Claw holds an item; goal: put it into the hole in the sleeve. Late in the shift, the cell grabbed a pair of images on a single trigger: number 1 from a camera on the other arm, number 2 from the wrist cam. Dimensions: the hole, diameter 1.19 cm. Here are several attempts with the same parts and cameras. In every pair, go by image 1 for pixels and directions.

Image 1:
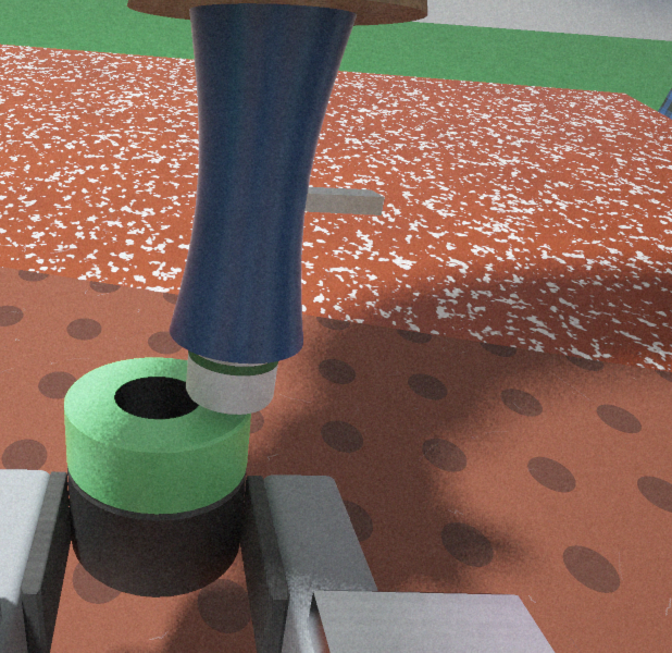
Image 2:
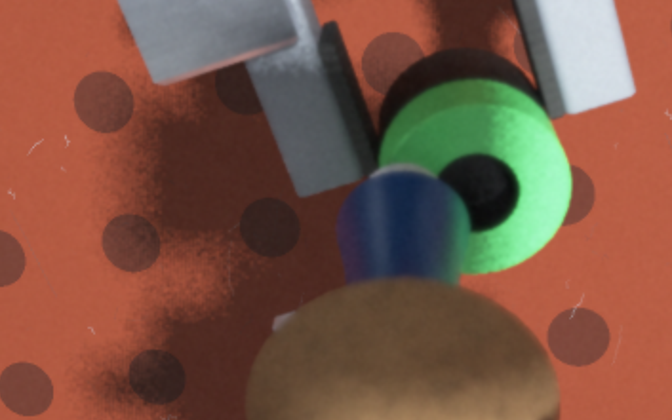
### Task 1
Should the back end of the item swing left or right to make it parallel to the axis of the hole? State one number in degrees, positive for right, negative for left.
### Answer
-2
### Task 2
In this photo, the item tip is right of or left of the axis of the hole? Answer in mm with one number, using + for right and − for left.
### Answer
9.4
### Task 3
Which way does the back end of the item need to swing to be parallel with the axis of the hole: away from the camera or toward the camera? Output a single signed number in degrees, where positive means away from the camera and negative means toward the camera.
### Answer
1
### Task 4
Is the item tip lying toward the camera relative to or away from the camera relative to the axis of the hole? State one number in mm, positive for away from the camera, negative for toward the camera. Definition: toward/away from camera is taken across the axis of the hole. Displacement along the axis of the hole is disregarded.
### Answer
-3.0

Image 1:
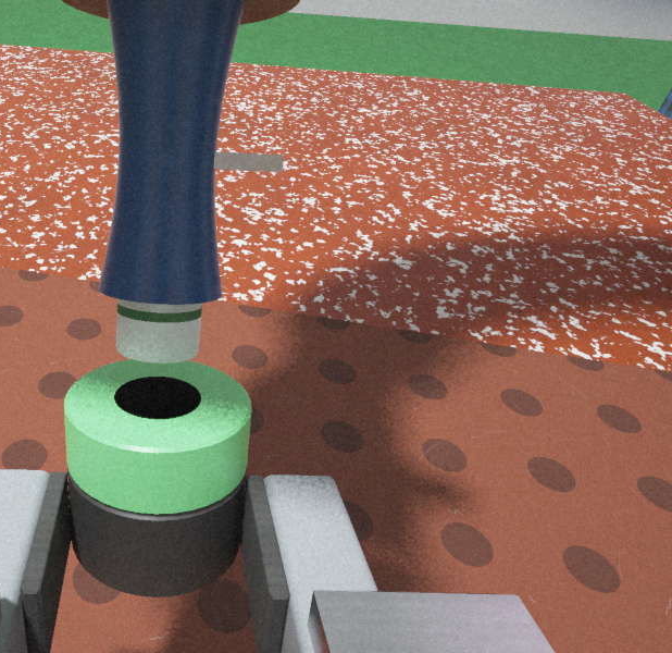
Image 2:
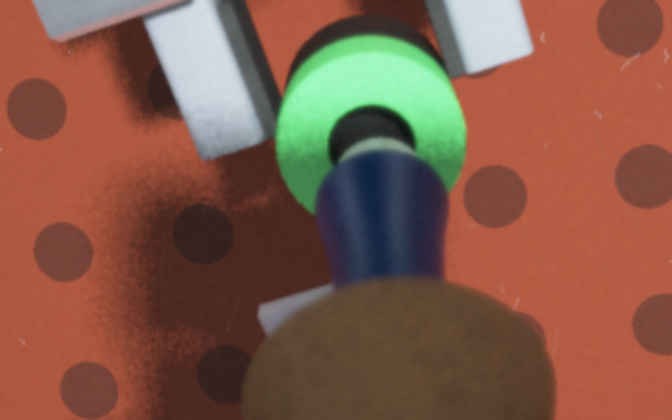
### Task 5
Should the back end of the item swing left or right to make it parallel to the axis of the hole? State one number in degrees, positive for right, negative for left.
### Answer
-2
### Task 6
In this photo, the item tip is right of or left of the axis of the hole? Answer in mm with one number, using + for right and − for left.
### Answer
-0.2
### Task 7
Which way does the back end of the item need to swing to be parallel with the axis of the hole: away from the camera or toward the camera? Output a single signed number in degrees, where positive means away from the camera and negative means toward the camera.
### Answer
-8
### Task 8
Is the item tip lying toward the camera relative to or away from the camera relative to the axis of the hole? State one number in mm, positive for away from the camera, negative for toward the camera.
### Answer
1.9
